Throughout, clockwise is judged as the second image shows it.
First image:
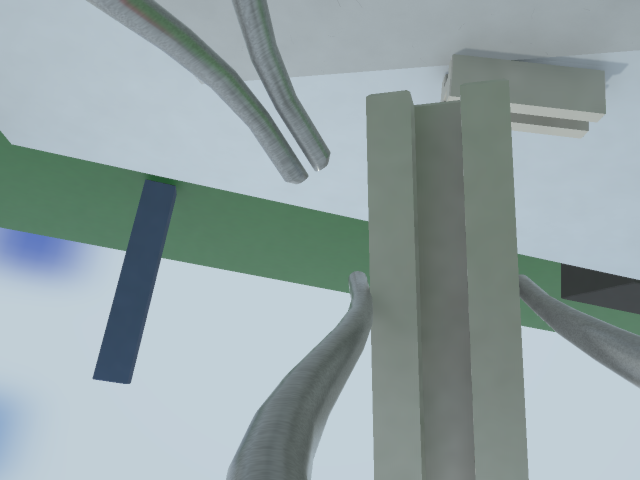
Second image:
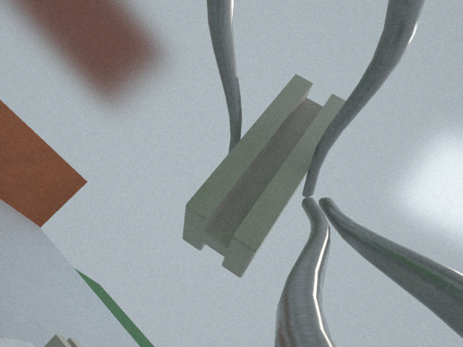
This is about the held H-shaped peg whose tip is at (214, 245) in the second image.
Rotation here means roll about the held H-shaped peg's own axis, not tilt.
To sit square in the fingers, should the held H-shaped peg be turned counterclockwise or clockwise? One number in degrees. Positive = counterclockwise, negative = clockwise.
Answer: +17
